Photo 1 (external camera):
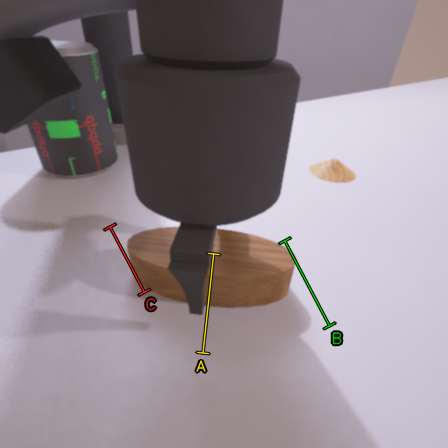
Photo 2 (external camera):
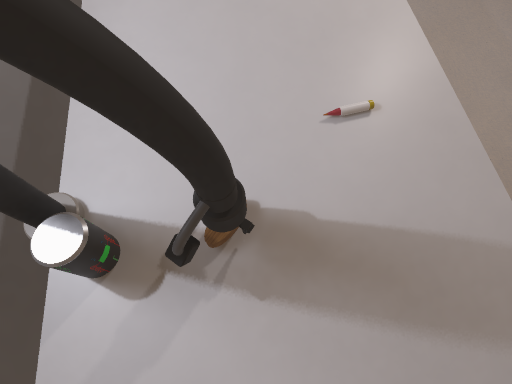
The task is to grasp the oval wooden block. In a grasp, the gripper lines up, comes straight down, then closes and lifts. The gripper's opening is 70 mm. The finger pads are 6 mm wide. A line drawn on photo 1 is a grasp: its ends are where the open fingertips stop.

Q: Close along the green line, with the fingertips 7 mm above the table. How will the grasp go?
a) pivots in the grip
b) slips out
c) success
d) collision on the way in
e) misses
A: e
